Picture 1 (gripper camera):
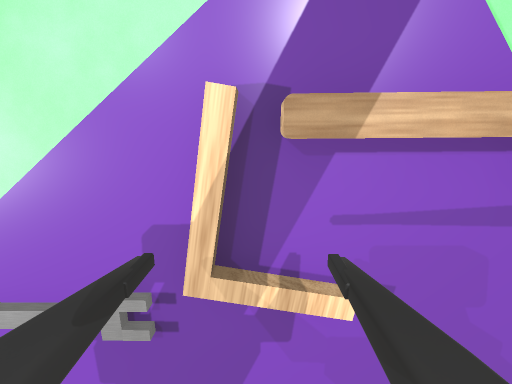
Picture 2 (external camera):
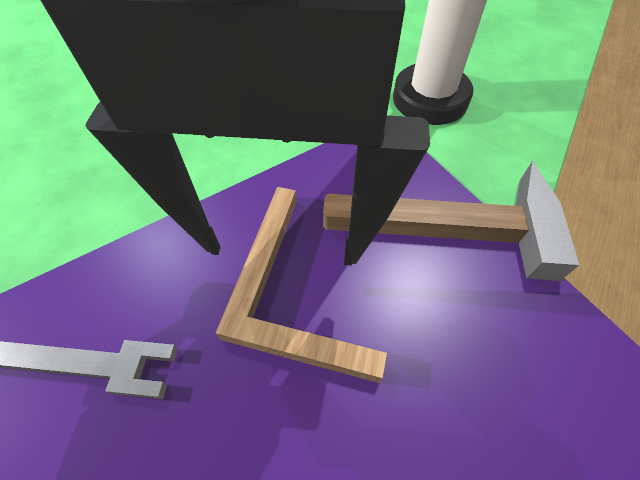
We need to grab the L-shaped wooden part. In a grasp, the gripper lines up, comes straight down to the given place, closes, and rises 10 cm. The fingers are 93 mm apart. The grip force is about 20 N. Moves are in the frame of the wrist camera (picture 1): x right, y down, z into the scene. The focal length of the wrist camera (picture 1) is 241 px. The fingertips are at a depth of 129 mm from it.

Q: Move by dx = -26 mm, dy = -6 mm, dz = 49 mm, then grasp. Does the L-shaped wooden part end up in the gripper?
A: Yes.

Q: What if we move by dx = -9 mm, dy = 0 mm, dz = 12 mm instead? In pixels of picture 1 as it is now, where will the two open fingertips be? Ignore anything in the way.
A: [148, 253] and [306, 253]

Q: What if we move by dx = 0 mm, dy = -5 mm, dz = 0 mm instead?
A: [154, 249] and [327, 250]

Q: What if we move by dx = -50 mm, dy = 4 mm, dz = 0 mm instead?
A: [61, 266] and [233, 266]

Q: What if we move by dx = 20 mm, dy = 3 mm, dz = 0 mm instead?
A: [191, 264] and [364, 265]
